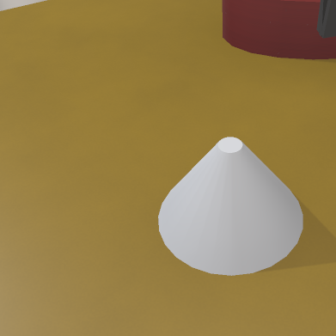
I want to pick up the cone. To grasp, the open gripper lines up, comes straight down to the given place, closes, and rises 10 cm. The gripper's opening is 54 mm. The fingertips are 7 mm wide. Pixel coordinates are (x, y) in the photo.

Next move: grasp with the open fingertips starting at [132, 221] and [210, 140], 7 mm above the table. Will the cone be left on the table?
Yes
